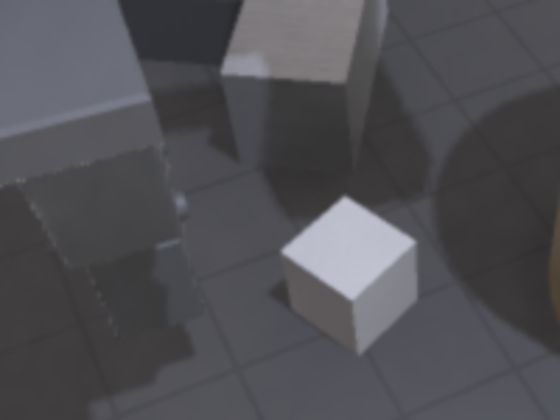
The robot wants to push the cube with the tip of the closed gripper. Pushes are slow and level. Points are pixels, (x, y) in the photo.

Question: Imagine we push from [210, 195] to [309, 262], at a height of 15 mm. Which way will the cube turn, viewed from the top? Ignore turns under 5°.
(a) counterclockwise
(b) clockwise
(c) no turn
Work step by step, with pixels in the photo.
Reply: In the photo, it goes mostly right.
The center of mass is at [351, 276]. Projected to the push's height, it's at [350, 264].
The push's line passes below the center of mass.
Pushing right, below the center of mass, turns it counterclockwise.
Answer: a
